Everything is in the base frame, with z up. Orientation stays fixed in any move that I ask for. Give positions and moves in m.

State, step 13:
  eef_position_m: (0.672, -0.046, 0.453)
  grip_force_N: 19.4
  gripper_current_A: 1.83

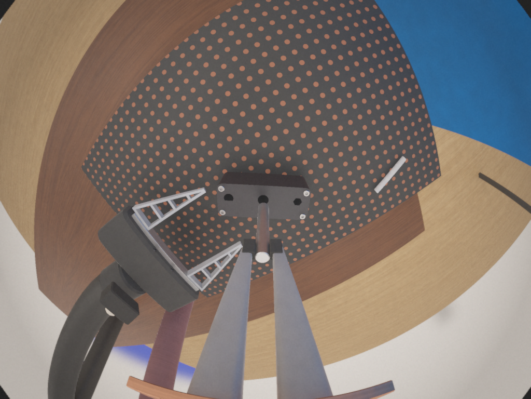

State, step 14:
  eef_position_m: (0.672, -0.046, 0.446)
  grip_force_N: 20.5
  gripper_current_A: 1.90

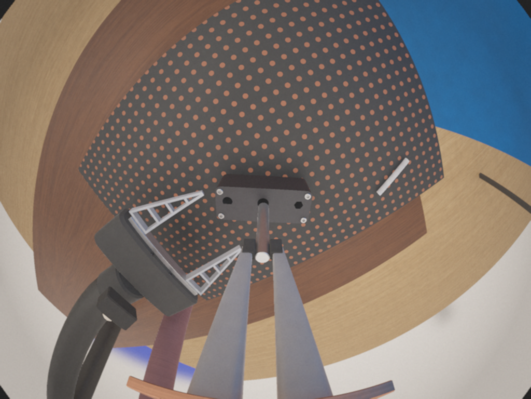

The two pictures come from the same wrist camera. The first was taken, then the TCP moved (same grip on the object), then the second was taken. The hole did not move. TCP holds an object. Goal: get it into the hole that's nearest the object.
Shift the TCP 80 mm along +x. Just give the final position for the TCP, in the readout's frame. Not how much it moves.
(0.752, -0.046, 0.446)

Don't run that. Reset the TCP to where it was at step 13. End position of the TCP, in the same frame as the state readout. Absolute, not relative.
(0.672, -0.046, 0.453)
